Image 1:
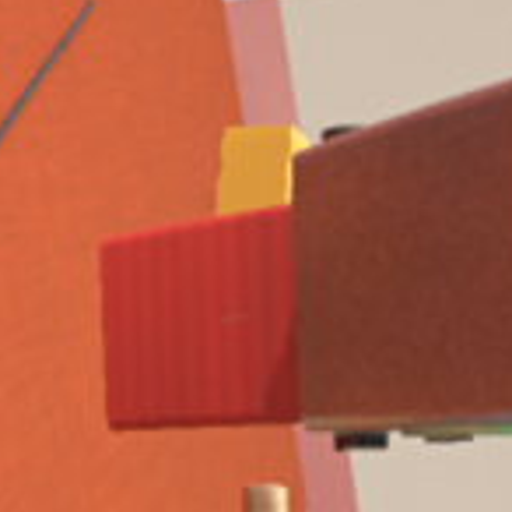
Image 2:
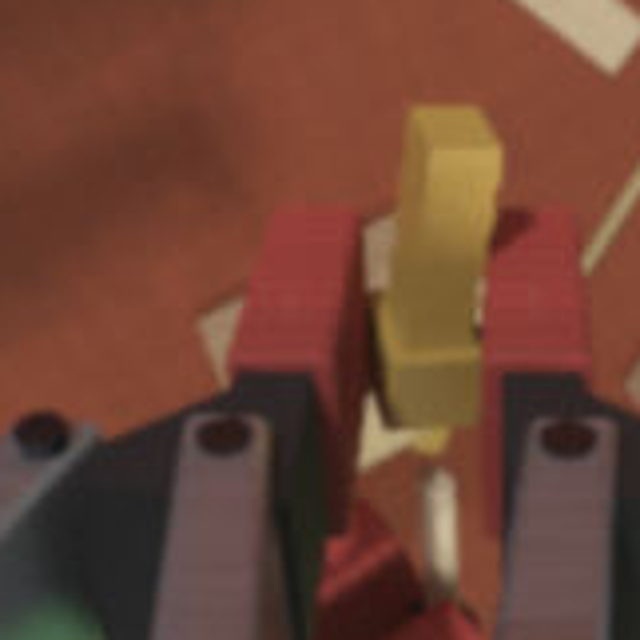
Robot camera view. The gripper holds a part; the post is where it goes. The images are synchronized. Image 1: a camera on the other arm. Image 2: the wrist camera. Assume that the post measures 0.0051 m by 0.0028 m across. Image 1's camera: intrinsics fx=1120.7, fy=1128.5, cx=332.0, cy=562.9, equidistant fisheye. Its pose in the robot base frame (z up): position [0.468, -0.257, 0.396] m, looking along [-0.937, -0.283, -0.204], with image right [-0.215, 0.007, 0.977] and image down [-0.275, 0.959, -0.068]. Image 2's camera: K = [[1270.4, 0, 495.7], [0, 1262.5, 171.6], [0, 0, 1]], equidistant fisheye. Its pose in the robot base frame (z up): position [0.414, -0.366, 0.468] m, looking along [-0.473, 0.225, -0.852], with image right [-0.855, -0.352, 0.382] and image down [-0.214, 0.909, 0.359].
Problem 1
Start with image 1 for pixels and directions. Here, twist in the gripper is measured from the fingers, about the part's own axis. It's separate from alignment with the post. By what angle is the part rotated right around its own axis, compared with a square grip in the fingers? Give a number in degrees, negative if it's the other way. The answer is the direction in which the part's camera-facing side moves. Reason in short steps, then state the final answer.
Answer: Across its leading end, its midline runs from (193, 392) to (294, 396)
Square in the fingers, that would run from (201, 394) to (287, 394)
So it's rolled about 17° right
So: 17

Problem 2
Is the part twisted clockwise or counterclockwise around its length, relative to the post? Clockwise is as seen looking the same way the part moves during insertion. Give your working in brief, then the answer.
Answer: Across its leading end, its midline runs from (193, 392) to (294, 396)
Matched to the post, that would run from (189, 390) to (297, 398)
So it's rolled about 17° clockwise
So: clockwise

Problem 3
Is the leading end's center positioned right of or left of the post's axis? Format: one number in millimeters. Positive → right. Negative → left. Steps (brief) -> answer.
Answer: Leading end at (243, 394), post at (264, 487)
Gap along the axis ≈ 10.9 mm
Pushed straight on, it lands at (243, 487)
Its miss has a component of 20.1 px left
Scale that way ≈ 8.51 px/mm
Offset = 20.1 / 8.51 = 2.4 mm
So: -2.4

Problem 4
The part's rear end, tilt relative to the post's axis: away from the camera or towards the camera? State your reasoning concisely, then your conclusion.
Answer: If it were straight, the part would be seen about 89° from end-on
It's seen about 96° from end-on
Its rear end leans 96 - 89 = 7° away from the camera, so its leading end points towards the camera
So: away

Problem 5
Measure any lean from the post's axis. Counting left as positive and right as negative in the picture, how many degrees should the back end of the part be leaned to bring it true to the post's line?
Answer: 5°

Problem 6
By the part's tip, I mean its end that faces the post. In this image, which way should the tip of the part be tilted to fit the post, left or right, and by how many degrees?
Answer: Right, 5 degrees

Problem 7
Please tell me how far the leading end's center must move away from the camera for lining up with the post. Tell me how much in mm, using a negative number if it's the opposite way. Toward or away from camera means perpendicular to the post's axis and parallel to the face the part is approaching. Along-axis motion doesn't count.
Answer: -0.2

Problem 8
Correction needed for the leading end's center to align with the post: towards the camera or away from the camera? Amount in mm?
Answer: towards, 0.2 mm
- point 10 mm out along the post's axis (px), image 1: (263, 401)
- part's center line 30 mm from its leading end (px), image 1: (267, 148)
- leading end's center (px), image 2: (418, 391)
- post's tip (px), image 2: (434, 478)
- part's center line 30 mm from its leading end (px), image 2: (453, 143)
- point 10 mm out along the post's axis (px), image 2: (430, 409)
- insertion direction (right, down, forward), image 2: [0.01, 0.87, 0.49]
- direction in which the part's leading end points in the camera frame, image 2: [-0.14, 0.86, 0.49]
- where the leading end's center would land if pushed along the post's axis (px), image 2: (423, 466)
